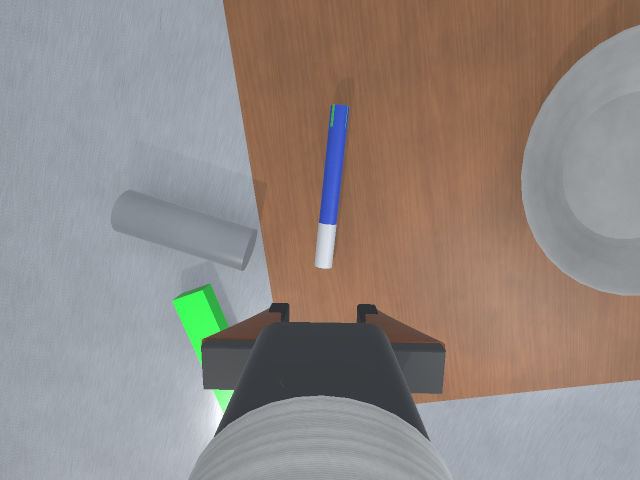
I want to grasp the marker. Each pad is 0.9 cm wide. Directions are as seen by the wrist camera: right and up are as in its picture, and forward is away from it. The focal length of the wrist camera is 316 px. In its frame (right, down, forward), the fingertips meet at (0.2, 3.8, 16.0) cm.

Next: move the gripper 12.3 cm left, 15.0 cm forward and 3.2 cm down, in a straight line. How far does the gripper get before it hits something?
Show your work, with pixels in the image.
Path of the gripper's tip: (323, 314) to (196, 311)
Height above the table: 14.0 cm to 0.0 cm
After 17.0 cm, a finger hits the plastic bar at (187, 316).
Answer: About 17.0 cm
